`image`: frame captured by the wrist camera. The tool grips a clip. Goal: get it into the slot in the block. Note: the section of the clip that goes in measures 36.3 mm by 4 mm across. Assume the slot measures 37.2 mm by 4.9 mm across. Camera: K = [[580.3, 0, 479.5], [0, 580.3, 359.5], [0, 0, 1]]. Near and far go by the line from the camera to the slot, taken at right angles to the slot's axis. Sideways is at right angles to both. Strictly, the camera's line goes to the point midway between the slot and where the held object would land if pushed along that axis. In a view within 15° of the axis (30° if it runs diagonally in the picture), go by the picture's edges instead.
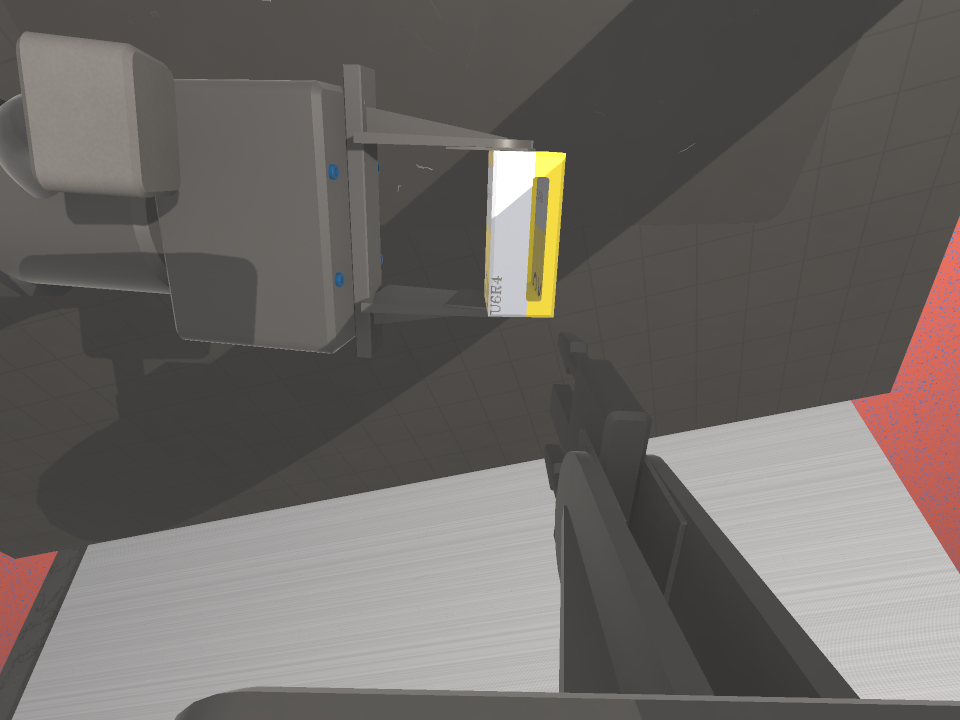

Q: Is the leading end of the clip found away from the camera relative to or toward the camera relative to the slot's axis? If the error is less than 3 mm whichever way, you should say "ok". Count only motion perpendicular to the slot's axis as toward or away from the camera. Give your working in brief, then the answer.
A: Leading end at [559, 397], slot at [537, 241]
Gap along the axis ≈ 49.3 mm
Pushed straight in, it lands at [533, 334]
Its miss has a component of 79.7 px away from the camera
Scale that way ≈ 3.11 px/mm
Offset = 79.7 / 3.11 = 25.6 mm
=> away
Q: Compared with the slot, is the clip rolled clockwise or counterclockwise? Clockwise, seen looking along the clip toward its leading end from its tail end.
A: clockwise
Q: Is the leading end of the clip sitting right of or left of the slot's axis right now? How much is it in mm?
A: 14.4 mm left
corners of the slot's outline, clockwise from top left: [532, 176], [549, 177], [541, 301], [525, 301]
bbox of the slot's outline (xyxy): [525, 176, 549, 301]
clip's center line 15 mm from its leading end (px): [570, 425]
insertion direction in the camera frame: [-0.04, -0.35, 0.94]
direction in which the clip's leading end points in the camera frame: [-0.03, -0.35, 0.94]
